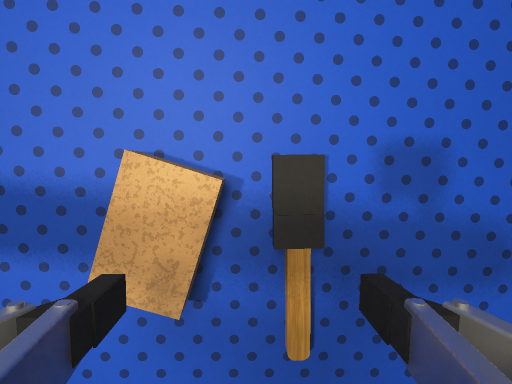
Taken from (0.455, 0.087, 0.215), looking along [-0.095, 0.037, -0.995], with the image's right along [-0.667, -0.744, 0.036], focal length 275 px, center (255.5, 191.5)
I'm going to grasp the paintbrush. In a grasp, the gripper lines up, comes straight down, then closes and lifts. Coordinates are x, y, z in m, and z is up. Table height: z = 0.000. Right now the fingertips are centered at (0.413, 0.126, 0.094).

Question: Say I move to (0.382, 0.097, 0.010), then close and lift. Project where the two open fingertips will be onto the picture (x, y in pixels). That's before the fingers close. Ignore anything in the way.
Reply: (229, 245) and (368, 245)

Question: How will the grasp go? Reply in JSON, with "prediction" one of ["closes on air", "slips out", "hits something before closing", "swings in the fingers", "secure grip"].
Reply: {"prediction": "secure grip"}

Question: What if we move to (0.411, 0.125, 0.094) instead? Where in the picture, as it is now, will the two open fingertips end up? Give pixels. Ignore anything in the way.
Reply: (131, 294) and (363, 293)

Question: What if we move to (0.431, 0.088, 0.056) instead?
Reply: (179, 197) and (362, 198)

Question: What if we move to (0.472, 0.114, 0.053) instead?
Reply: (99, 174) and (283, 176)

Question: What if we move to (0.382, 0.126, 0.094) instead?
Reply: (174, 340) and (401, 337)

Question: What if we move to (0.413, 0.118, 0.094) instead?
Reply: (138, 280) and (372, 280)

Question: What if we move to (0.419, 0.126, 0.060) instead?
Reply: (143, 257) and (329, 257)

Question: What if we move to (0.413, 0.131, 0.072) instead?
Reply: (137, 280) and (336, 279)

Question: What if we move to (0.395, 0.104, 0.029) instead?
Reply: (207, 247) and (361, 248)
